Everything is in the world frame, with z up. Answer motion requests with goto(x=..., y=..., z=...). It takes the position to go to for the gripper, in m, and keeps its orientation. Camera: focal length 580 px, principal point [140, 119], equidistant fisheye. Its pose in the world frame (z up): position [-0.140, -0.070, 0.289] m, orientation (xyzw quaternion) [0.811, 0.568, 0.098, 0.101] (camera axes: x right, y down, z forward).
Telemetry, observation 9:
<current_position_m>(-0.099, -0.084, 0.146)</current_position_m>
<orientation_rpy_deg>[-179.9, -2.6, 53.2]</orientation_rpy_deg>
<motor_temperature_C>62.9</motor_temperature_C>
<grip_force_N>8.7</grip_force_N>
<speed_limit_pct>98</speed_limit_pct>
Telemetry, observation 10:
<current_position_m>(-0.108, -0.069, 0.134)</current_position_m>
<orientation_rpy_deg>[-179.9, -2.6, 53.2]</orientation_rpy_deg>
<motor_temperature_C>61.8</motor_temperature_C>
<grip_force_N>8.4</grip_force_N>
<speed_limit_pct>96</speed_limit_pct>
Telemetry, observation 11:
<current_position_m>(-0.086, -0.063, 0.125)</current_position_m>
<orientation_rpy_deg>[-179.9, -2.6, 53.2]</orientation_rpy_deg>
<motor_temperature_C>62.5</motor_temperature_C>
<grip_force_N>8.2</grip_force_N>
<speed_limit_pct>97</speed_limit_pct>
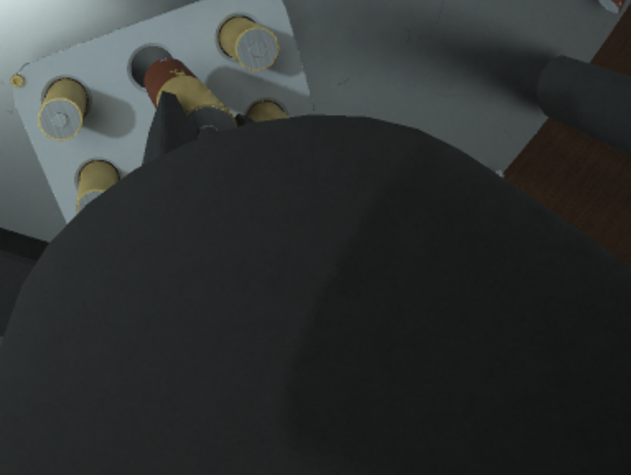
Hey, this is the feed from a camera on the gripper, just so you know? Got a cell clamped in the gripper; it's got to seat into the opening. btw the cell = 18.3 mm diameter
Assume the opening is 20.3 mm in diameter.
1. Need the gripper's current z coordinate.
0.125
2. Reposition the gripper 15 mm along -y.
goto(x=-0.086, y=-0.078, z=0.125)
